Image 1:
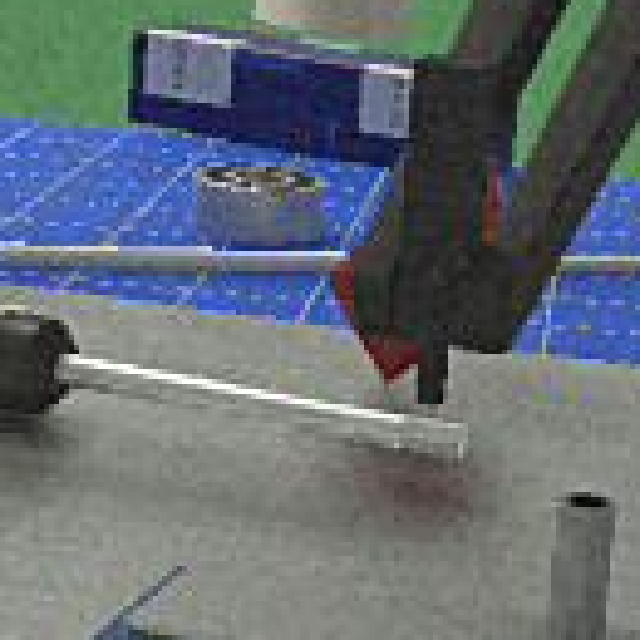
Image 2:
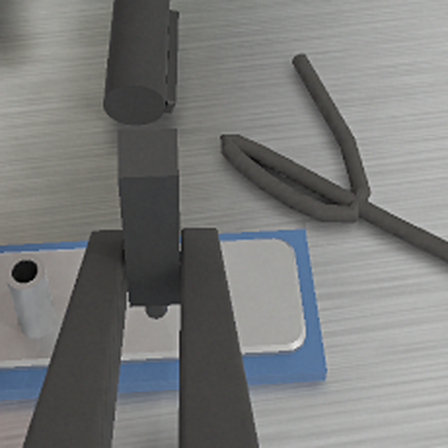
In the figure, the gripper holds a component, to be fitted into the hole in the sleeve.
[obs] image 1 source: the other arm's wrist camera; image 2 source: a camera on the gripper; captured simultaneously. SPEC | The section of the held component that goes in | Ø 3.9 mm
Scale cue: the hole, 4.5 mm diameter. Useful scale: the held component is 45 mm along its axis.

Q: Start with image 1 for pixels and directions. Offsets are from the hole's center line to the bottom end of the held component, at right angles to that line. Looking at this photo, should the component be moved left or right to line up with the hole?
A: It should be moved right.
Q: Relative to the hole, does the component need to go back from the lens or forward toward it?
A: Forward toward the lens, 17.8 mm.
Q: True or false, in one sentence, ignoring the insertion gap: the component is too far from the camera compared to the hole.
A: True, it is too far from the camera.
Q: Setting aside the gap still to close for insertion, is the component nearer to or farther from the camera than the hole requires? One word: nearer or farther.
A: farther
